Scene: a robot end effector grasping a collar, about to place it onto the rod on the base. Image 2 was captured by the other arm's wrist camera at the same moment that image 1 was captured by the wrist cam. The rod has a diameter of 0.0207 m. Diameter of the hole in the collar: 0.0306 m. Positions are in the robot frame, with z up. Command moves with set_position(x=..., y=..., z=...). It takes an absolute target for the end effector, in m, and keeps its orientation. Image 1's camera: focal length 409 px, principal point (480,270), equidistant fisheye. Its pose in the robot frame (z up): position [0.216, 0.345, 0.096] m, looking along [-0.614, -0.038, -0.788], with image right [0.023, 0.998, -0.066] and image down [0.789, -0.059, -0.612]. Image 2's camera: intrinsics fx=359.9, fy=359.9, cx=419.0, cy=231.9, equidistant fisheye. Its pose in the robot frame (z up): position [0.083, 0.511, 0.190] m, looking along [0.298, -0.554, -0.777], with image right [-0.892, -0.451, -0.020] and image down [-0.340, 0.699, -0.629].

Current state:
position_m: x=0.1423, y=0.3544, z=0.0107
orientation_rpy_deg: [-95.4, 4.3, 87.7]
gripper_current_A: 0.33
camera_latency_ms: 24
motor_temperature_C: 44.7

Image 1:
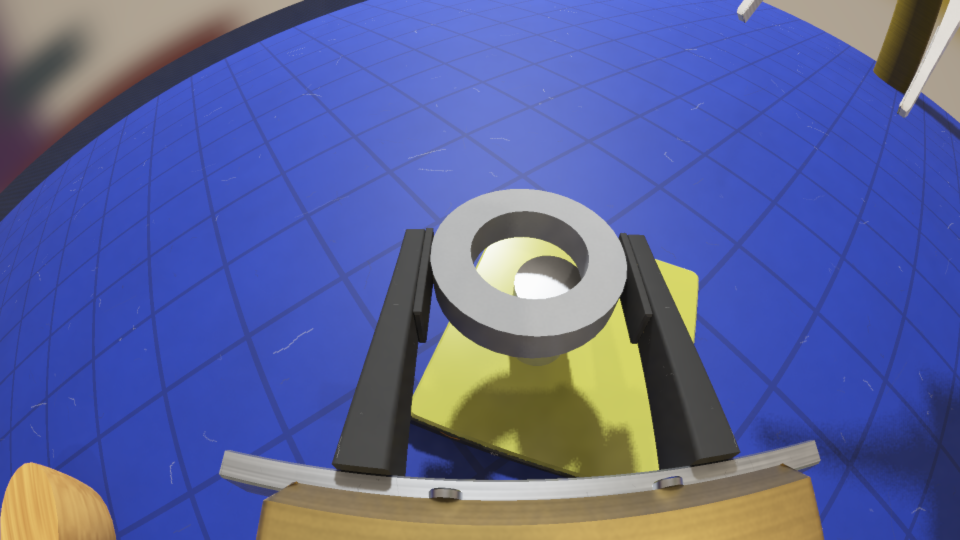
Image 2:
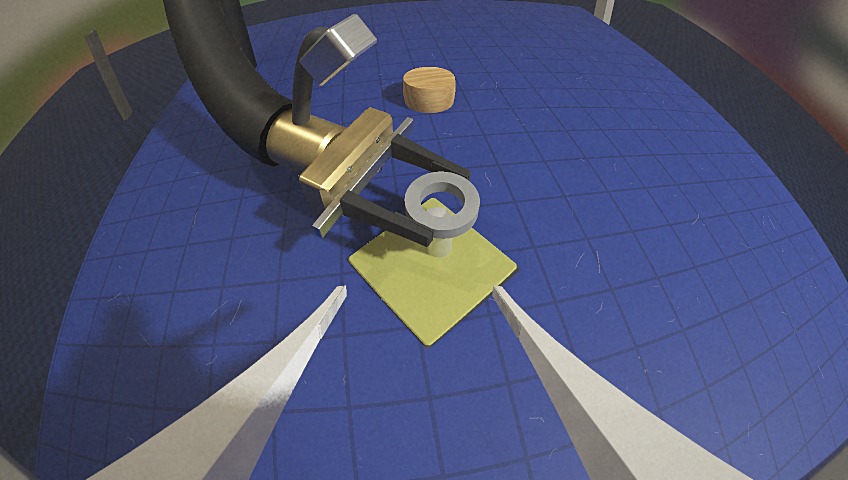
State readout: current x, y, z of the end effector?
x=0.1423, y=0.3544, z=0.0107

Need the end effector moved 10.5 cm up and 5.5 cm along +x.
set_position(x=0.1973, y=0.3544, z=0.1157)
